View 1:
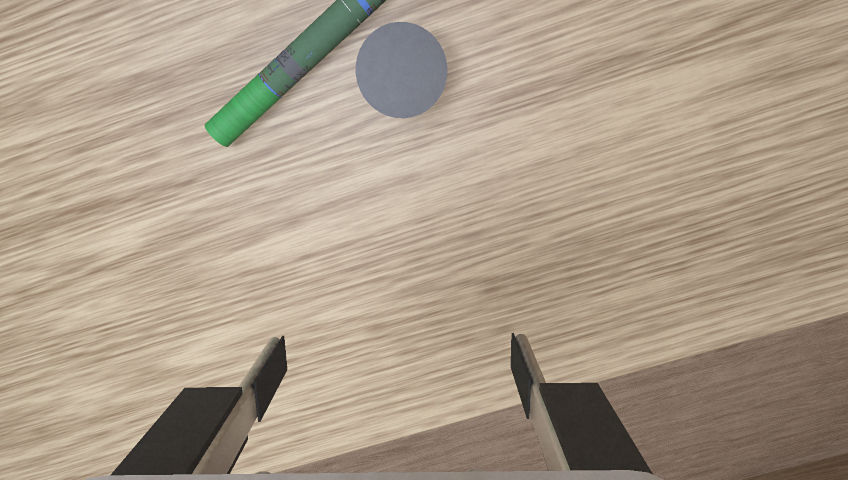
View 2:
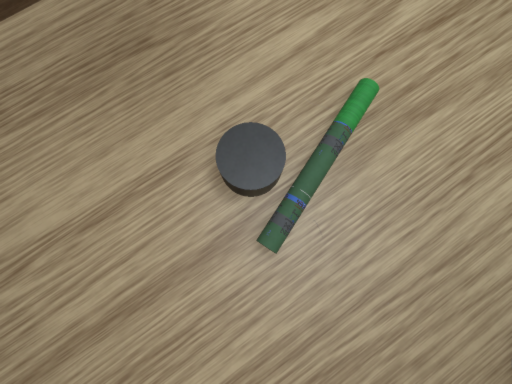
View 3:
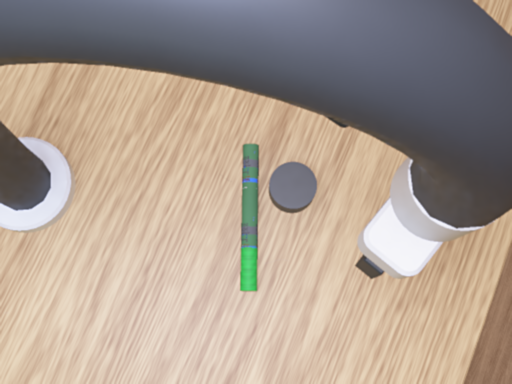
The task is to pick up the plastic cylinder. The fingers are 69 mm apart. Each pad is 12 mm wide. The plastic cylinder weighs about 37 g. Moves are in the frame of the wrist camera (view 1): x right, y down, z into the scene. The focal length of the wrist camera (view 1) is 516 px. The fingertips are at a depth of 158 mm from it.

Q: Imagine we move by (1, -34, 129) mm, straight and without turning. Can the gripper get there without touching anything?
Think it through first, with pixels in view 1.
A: Path of the gripper's tip: (398, 351) to (411, 239)
Height above the table: 146 mm to 13 mm
Nothing is in the way.
Answer: Yes.
